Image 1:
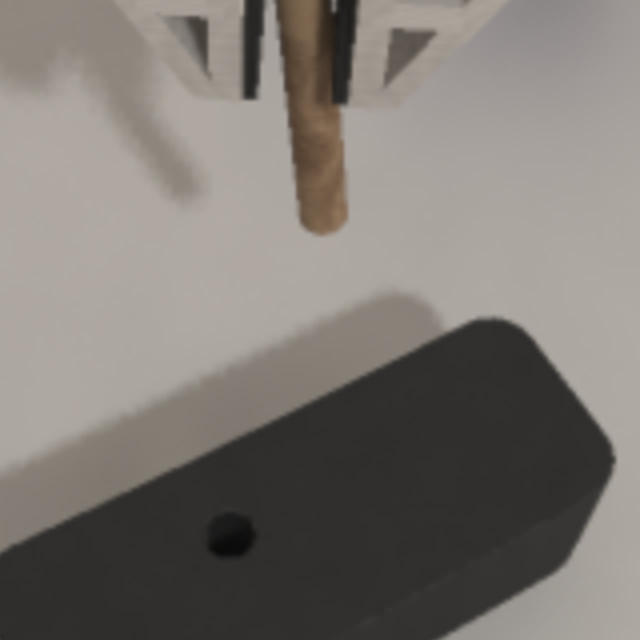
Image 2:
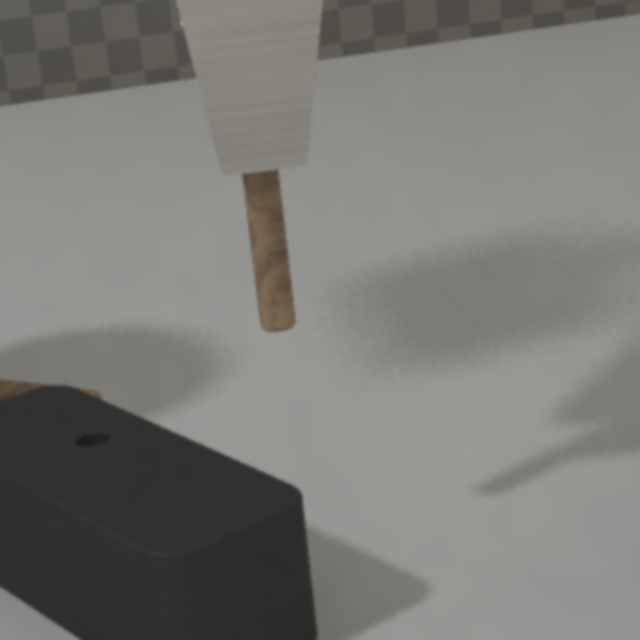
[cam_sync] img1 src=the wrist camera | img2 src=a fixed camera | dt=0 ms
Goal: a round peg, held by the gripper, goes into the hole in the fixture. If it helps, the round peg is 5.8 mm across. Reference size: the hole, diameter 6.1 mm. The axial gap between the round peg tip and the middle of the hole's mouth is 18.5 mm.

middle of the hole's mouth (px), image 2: (92, 438)
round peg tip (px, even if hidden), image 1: (323, 218)
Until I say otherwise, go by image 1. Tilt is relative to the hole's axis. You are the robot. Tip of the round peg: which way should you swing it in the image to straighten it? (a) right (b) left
b
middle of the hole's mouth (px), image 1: (229, 534)
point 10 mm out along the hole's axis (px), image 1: (230, 498)
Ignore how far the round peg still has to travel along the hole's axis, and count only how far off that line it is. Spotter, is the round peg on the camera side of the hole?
No
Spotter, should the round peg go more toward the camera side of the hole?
Yes
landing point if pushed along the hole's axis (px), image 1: (315, 303)
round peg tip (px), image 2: (278, 328)
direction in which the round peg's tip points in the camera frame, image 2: [0.11, 0.95, 0.29]
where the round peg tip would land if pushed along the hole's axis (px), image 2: (290, 433)
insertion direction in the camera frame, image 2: [0.10, 0.91, 0.39]
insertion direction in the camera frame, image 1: [0.03, 0.61, 0.80]
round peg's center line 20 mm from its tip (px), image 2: (264, 206)
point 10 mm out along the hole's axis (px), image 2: (83, 384)
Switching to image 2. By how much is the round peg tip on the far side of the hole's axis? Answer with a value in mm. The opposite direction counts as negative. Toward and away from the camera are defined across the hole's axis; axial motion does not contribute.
-9.3
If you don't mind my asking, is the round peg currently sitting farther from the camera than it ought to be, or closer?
closer
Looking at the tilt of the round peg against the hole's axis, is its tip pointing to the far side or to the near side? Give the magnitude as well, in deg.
near side, 6.1 degrees
